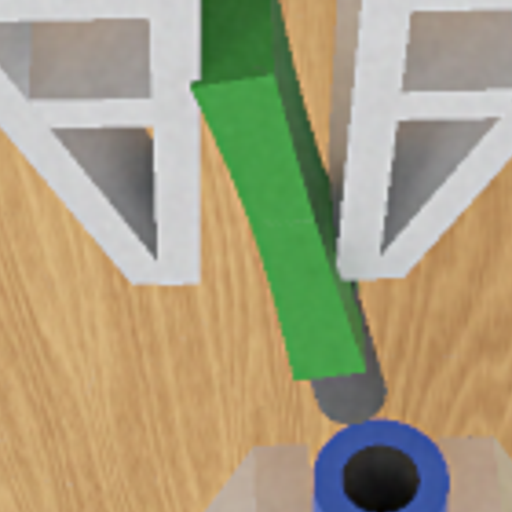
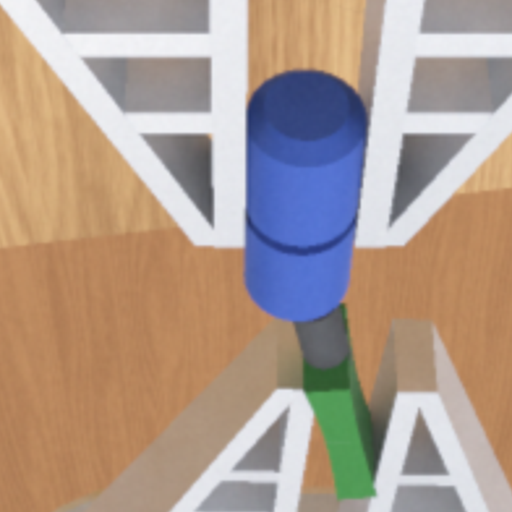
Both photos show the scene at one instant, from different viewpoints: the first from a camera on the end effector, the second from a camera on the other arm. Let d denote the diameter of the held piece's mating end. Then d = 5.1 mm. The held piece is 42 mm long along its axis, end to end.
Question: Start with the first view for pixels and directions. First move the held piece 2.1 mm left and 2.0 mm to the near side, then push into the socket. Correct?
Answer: Not yet. That move goes the wrong way. Tilt the held piece's rear end 9° right, pivoting on its tip. Shift the held piece 2.1 mm right and 2.0 mm to the near side. Then push it straight in.
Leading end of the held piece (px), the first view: (352, 395)
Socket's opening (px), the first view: (380, 479)
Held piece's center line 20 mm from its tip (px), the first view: (300, 235)
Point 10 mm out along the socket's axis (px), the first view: (381, 413)
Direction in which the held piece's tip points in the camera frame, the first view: [0.23, 0.60, 0.77]
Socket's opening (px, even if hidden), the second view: (296, 274)
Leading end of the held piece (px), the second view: (312, 300)
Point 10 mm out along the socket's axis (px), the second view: (293, 325)
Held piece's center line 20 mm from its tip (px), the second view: (334, 382)
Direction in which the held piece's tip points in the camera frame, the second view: [-0.16, -0.53, -0.83]
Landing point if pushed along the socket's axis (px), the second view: (316, 255)
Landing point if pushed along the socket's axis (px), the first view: (352, 454)
